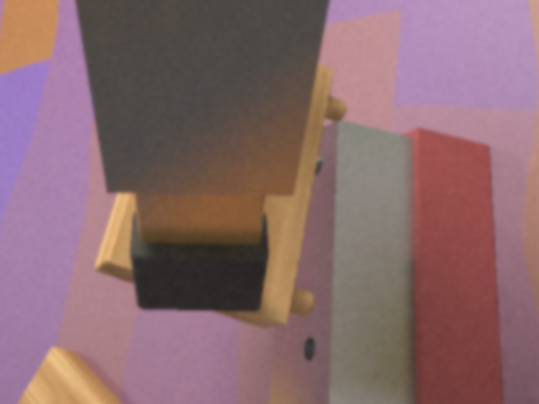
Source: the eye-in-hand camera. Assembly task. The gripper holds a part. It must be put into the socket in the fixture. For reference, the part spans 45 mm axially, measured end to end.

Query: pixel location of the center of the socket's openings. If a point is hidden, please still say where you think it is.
(313, 252)
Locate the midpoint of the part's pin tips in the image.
(326, 202)
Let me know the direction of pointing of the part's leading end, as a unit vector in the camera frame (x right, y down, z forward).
[0.91, 0.37, 0.21]
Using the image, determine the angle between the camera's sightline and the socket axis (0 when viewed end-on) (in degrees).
61.7
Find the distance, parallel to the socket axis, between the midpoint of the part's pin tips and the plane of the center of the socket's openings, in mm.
10.4 mm
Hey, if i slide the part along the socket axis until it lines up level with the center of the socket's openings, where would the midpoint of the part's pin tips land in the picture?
(366, 211)
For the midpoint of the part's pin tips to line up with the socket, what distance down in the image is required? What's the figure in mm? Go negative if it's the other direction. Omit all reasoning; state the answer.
12.3
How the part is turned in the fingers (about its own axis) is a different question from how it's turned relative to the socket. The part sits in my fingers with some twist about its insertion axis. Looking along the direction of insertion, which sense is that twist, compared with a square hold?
Clockwise
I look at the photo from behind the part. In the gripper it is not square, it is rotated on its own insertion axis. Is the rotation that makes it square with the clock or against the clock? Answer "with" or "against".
against
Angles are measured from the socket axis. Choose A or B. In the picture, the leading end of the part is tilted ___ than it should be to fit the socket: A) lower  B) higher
A
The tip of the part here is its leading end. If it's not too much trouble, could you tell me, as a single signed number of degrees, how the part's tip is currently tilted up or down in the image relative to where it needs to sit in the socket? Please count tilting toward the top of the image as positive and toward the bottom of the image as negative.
-9.0°
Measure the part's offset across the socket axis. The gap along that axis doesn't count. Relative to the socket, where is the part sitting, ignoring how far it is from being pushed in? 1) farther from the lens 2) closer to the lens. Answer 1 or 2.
2
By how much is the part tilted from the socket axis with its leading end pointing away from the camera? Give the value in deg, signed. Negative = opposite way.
-2.4
